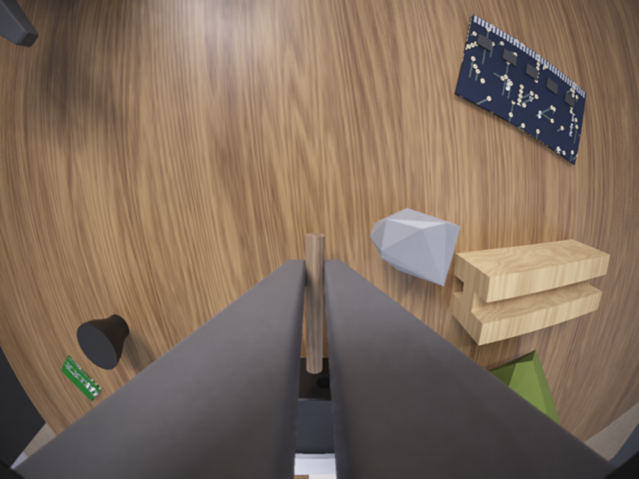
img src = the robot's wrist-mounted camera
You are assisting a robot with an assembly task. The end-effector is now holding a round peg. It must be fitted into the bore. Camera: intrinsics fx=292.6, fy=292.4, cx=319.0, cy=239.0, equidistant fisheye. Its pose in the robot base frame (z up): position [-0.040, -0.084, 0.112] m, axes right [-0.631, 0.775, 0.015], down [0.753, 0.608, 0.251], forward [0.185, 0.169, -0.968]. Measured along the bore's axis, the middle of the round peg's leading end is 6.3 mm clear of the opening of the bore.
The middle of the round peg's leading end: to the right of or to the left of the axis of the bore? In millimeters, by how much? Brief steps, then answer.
Tip at (314, 368), bore at (324, 382)
Gap along the axis ≈ 6.3 mm
Pushed straight in, it lands at (314, 379)
Its miss has a component of 10.4 px left
Scale that way ≈ 2.45 px/mm
Offset = 10.4 / 2.45 = 4.2 mm
Final answer: 4.2 mm left

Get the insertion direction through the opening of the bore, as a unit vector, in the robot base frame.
[0.78, 0.63, 0.00]

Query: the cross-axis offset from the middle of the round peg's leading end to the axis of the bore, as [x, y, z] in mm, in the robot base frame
[-2.6, 3.3, 1.9]

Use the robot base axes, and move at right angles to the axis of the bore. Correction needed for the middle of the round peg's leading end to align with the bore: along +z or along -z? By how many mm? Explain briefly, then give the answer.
Move right ≈ 4.2 mm, along [-0.63, 0.78, 0.02]
Move to the far side ≈ -1.8 mm, along [-0.01, 0.02, -1.00]
z: 4.2 × 0.02 + -1.8 × -1.0 = 1.9 mm
Final answer: 1.9 mm +z

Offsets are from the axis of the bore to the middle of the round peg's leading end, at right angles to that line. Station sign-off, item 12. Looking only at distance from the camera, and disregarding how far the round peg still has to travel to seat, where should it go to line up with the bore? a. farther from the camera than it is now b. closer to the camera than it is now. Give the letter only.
b

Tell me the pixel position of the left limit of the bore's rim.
(316, 382)

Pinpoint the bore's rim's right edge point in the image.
(333, 382)

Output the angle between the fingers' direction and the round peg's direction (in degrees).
90

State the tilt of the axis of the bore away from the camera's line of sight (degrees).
47

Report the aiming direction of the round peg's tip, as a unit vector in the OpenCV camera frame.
[-0.01, 0.97, 0.25]

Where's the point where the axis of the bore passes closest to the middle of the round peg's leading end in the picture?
(324, 371)

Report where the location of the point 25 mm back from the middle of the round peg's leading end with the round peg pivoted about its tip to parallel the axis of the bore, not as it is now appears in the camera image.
(314, 315)

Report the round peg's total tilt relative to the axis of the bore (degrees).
0
